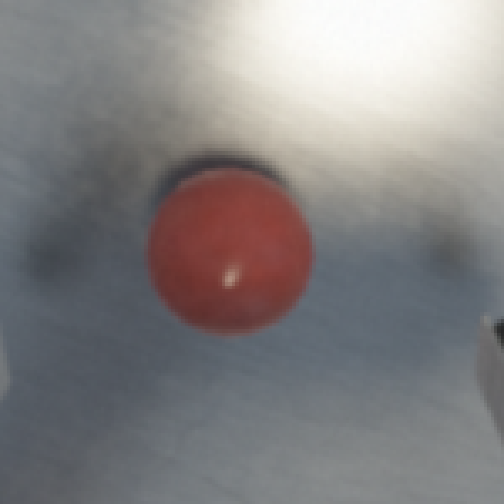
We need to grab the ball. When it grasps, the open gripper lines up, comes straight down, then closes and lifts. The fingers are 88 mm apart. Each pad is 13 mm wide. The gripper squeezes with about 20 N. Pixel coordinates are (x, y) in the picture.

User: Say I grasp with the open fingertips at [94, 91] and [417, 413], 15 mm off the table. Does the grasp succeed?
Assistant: Yes.
